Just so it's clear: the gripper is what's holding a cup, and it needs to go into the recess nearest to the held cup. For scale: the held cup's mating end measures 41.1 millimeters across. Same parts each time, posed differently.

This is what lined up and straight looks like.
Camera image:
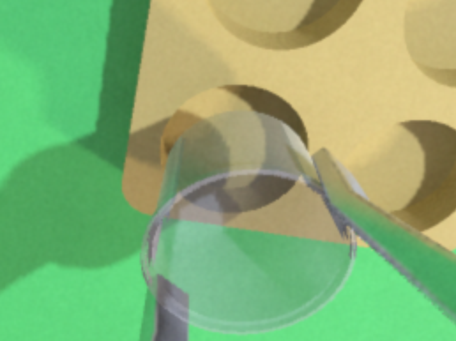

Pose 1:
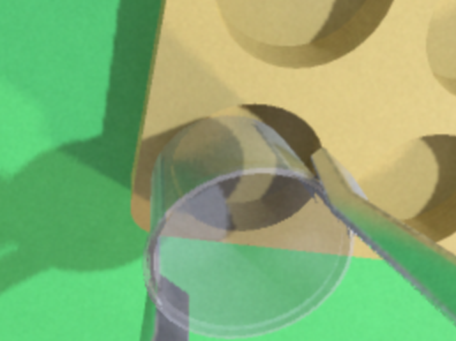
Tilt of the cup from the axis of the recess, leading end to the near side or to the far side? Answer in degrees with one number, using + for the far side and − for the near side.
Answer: 4
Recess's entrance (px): [248, 172]

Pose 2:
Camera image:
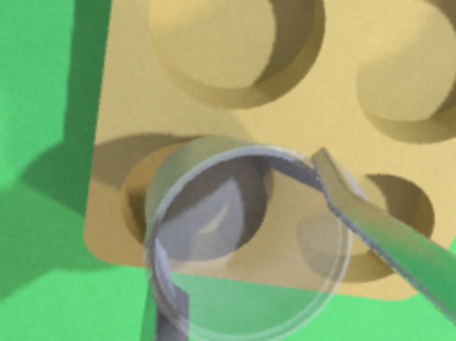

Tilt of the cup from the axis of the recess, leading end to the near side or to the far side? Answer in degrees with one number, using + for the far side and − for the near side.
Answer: 18

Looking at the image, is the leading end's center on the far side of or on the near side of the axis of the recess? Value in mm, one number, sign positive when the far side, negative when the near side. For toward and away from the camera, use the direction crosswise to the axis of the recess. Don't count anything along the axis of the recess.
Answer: -5.5
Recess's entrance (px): [194, 206]

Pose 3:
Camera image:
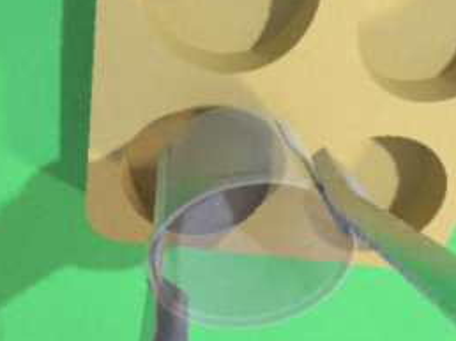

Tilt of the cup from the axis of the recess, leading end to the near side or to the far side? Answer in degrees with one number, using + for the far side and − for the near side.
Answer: -5

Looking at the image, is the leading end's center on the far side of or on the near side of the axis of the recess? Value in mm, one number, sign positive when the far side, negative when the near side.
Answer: -6.8
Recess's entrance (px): [196, 177]

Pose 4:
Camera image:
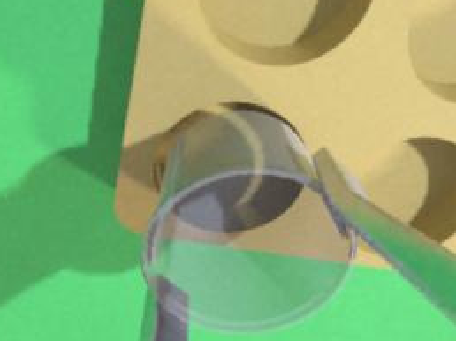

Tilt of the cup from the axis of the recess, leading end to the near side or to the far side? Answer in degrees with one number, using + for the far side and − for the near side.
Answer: 0

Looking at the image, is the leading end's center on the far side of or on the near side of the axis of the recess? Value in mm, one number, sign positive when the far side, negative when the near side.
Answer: -0.7
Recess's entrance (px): [231, 172]

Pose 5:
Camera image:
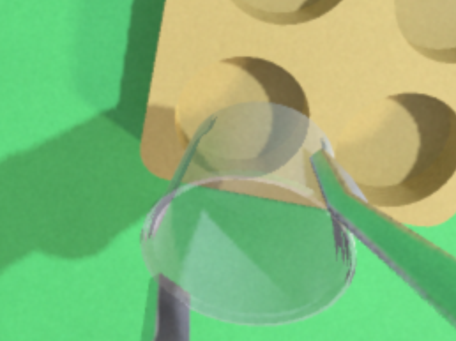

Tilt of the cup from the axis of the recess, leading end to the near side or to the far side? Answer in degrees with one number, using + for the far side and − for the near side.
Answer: -7

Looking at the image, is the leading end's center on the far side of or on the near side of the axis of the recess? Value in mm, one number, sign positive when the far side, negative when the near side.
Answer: -2.6
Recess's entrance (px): [242, 121]
